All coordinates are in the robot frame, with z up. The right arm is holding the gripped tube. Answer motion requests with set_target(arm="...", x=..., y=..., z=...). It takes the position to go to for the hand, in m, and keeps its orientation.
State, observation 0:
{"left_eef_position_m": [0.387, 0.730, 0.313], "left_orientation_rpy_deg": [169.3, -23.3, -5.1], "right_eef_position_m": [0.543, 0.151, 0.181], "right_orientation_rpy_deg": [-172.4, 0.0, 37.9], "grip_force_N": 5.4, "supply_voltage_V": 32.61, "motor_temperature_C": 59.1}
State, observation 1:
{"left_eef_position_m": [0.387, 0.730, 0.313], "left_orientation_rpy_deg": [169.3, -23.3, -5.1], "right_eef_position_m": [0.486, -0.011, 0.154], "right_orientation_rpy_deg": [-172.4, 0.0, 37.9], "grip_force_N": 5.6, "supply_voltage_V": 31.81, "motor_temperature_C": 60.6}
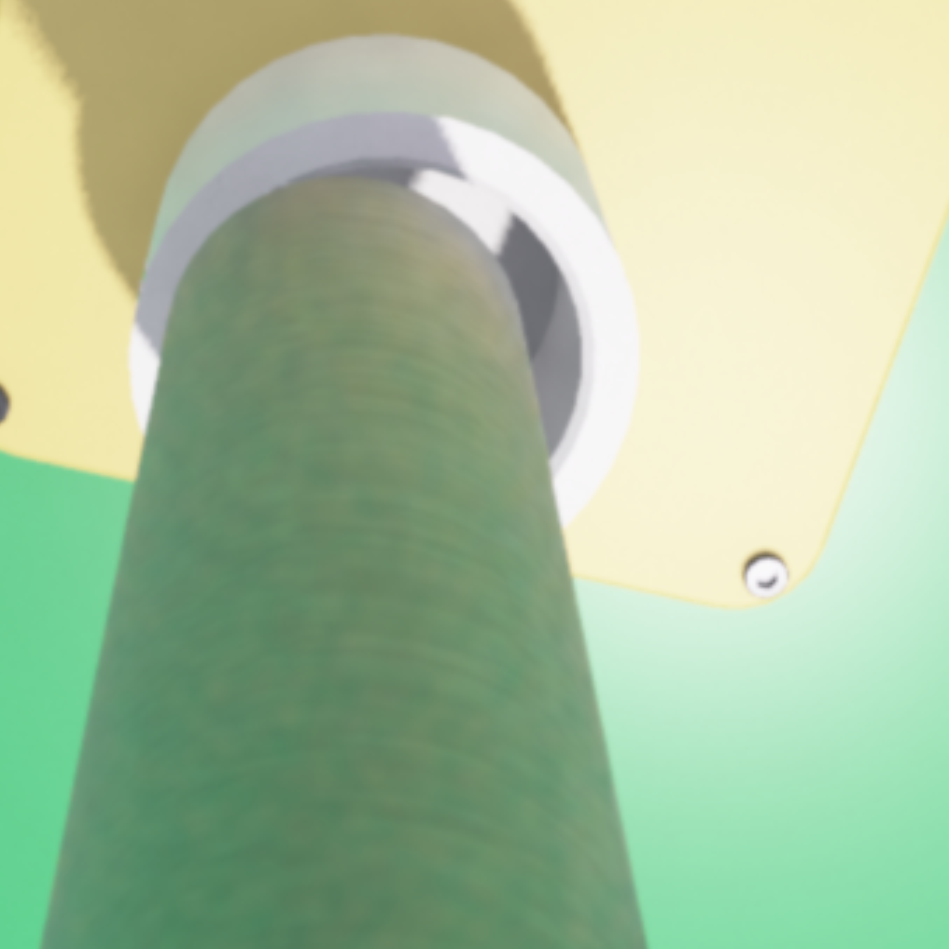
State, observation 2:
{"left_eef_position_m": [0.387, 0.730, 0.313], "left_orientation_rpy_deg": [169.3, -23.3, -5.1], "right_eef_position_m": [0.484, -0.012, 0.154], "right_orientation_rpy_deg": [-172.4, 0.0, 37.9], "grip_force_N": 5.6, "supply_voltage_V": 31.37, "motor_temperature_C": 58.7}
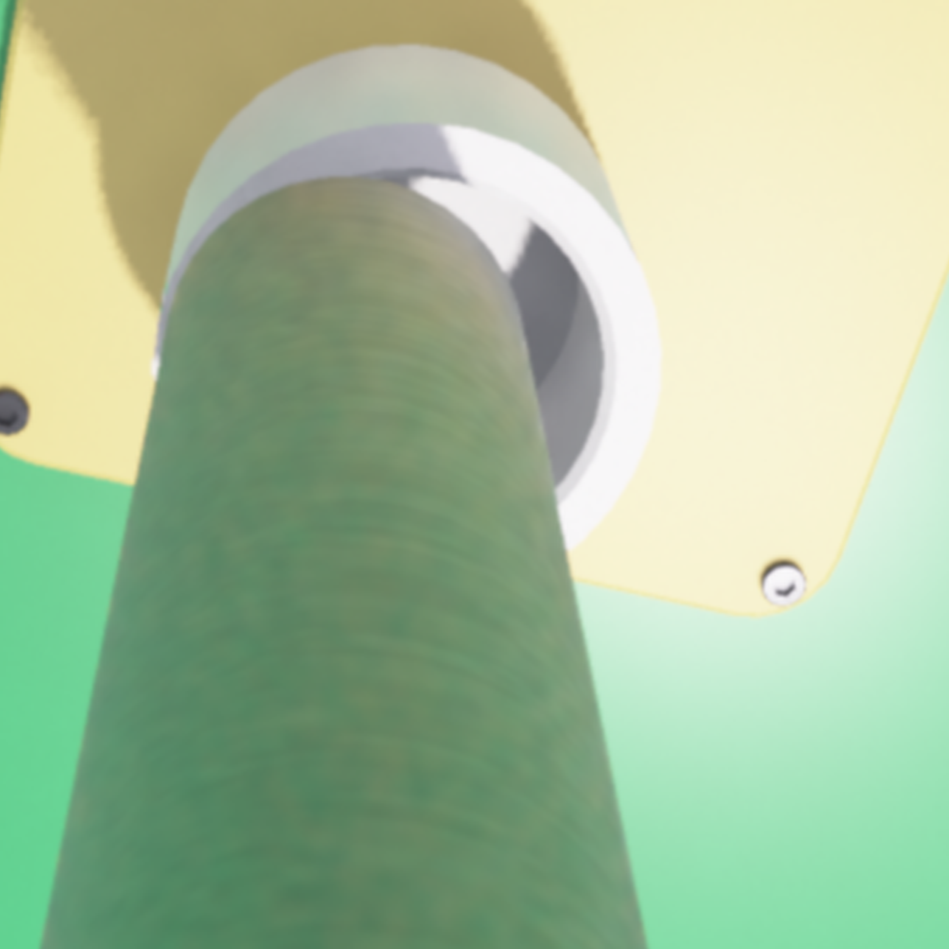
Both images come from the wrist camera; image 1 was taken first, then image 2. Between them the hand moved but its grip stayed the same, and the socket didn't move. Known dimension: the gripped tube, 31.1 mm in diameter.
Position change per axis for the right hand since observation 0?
[-0.059, -0.163, -0.027]

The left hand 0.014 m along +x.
set_target(arm="left", x=0.401, y=0.730, z=0.313)
